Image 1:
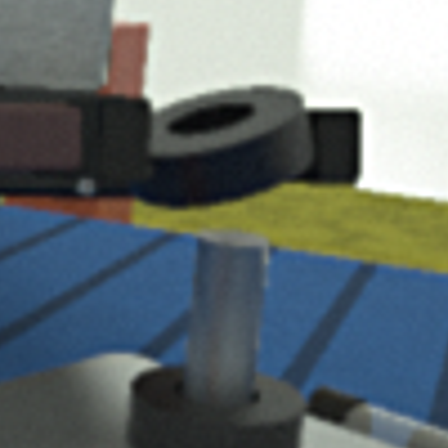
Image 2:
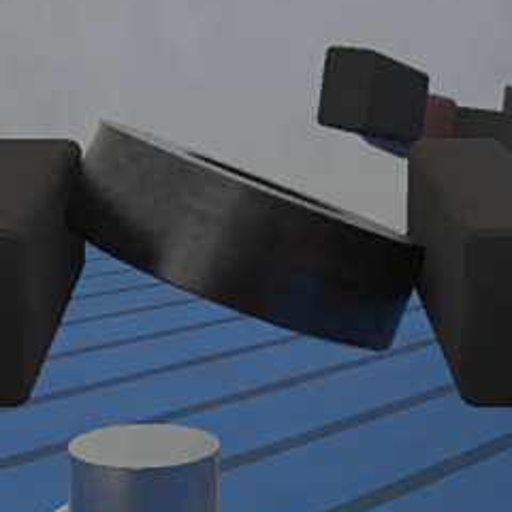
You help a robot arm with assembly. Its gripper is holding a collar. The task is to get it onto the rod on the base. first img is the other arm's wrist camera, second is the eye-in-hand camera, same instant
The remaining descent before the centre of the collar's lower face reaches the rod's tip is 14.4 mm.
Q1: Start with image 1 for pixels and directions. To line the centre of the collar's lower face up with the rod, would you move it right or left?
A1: right

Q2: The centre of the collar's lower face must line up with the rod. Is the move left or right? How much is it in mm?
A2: right, 3 mm

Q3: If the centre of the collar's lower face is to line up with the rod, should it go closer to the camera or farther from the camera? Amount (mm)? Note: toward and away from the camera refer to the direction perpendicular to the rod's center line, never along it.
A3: farther, 10 mm

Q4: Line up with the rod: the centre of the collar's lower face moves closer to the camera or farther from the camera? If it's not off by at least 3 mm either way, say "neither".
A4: farther

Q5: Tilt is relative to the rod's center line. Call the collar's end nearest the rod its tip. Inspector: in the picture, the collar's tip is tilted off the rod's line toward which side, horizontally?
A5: Right

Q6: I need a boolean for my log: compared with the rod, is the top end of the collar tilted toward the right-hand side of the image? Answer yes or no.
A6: no

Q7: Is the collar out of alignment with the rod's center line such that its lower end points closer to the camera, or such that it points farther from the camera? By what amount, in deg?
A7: farther, 12°

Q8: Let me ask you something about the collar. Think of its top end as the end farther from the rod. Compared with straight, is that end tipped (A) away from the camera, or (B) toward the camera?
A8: B
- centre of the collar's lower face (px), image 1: (223, 171)
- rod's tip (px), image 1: (233, 237)
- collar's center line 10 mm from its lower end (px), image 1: (211, 121)
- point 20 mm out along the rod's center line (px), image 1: (244, 136)
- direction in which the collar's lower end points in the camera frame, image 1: [0.23, 0.94, 0.27]
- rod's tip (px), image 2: (144, 444)
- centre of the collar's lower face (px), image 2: (225, 281)
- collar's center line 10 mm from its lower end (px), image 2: (262, 187)
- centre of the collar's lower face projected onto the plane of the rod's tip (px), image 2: (225, 424)
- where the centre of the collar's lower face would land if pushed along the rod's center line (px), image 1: (215, 246)
